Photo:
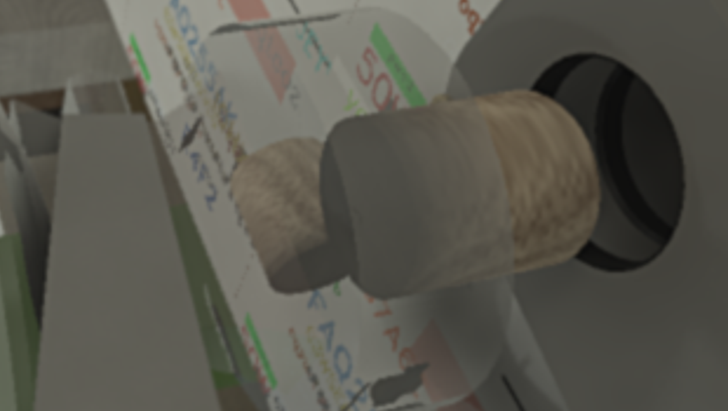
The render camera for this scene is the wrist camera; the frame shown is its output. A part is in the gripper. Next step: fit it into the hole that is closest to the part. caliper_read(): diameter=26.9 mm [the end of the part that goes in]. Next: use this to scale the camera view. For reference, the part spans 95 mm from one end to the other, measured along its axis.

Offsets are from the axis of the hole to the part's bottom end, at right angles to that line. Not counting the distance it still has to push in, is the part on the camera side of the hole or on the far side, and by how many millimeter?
On the far side, 8.2 mm.
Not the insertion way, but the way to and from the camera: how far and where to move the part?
8.2 mm closer to the camera
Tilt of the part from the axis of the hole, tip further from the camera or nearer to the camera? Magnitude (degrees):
0 degrees
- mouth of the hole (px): (593, 162)
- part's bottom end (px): (537, 176)
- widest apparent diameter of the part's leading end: 168 px
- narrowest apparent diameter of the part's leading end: 110 px
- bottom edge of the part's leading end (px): (556, 258)
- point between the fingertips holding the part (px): (101, 199)
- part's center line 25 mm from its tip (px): (393, 202)
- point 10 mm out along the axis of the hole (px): (535, 173)
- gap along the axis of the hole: 3.5 mm
